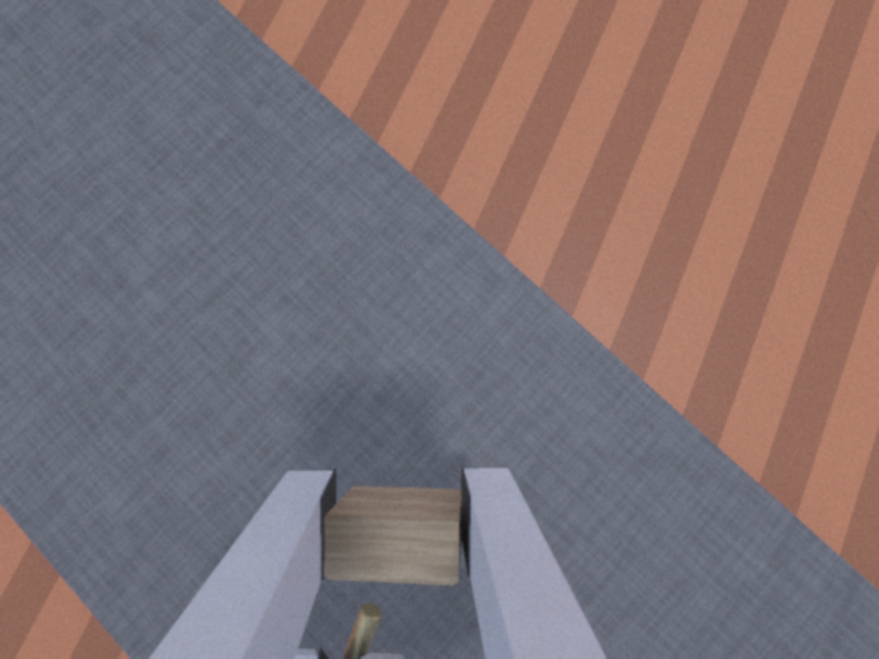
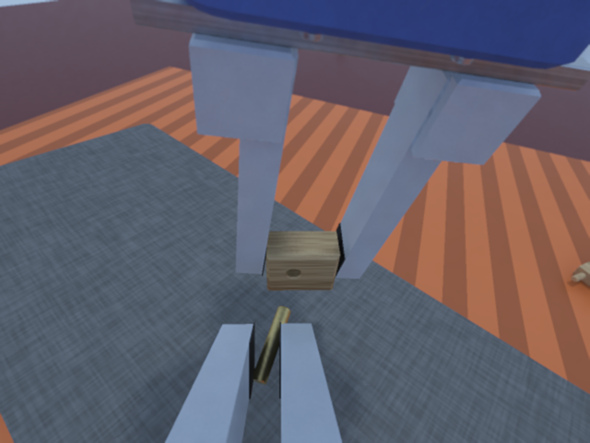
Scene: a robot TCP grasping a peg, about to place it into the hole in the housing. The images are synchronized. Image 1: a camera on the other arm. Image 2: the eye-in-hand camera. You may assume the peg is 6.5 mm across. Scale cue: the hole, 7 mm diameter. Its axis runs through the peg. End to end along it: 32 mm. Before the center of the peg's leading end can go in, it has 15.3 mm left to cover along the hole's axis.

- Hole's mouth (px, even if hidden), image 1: [384, 562]
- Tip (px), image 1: [371, 610]
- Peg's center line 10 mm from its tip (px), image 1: [360, 641]
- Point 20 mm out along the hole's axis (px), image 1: [382, 638]
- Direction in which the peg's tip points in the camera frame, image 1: [0.33, -0.94, -0.07]
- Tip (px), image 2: [284, 309]
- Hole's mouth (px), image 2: [293, 274]
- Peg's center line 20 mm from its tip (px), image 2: [269, 352]
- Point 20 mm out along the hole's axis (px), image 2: [294, 312]
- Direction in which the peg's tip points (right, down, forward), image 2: [0.31, -0.75, 0.59]
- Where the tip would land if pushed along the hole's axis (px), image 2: [284, 280]
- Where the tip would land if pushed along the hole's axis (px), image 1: [372, 554]
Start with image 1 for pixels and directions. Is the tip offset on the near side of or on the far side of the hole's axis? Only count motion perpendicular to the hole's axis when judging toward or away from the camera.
Far side
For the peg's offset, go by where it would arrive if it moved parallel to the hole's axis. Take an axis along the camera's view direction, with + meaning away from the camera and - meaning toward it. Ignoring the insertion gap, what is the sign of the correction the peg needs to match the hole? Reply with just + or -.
-
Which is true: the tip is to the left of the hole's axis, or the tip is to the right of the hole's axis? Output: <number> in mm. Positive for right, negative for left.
-3.3
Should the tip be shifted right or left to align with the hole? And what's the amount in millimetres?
Right, 3.3 mm
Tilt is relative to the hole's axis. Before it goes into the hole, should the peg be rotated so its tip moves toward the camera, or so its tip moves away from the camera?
It should be rotated so its tip moves away from the camera.
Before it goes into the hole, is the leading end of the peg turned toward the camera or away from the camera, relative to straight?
toward
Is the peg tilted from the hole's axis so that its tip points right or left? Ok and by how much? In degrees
Right, 18 degrees
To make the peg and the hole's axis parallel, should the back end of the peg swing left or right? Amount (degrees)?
Right, 18 degrees
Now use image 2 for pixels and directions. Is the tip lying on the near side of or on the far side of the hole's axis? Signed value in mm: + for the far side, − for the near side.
5.0
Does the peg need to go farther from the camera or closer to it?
Closer to the camera, by 5.0 mm.
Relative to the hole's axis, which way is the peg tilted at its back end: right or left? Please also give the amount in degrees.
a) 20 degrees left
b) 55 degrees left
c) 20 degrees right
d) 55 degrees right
a
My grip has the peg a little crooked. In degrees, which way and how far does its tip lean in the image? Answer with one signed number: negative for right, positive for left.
-20°
